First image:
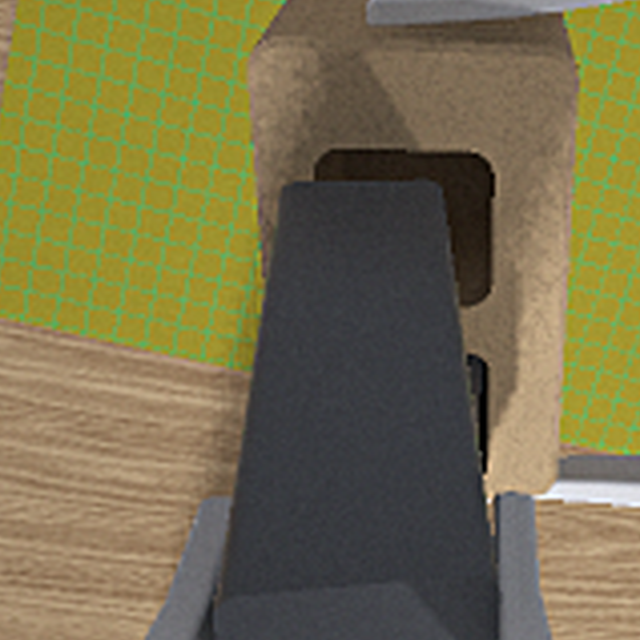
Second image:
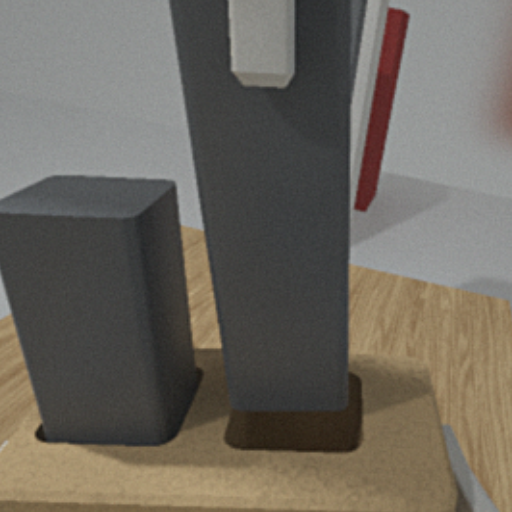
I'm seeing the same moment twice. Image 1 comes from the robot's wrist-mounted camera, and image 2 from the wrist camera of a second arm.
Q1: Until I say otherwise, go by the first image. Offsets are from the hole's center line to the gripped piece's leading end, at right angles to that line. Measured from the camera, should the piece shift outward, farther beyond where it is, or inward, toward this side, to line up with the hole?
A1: Inward

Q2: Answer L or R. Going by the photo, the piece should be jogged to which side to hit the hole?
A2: R

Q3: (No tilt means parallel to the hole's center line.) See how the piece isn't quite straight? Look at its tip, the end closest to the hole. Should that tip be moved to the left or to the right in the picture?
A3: Right

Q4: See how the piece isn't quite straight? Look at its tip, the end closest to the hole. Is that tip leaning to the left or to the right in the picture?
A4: Left
